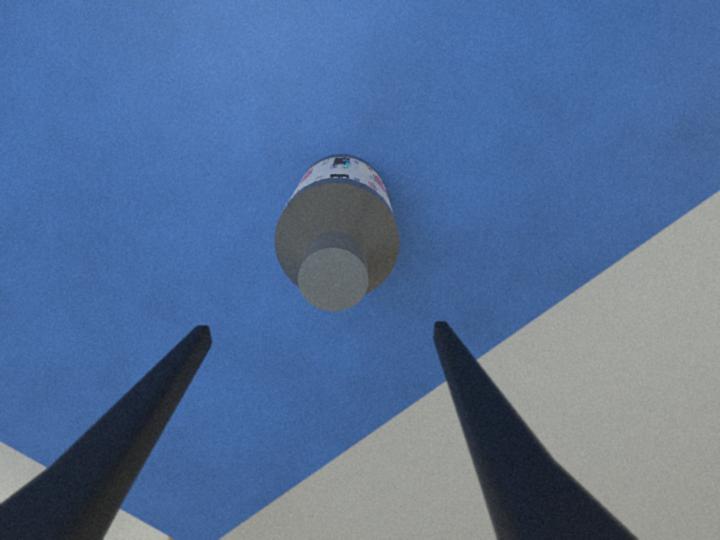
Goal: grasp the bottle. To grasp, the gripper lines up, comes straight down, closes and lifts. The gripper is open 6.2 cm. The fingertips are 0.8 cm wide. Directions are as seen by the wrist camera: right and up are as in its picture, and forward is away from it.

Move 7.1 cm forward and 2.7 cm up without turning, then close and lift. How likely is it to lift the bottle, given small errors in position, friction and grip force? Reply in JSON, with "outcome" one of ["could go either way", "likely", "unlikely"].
{"outcome": "likely"}

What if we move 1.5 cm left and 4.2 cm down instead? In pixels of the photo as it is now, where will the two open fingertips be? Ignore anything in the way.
(156, 485) and (379, 481)

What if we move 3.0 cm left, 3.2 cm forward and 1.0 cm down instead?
(161, 348) and (334, 344)
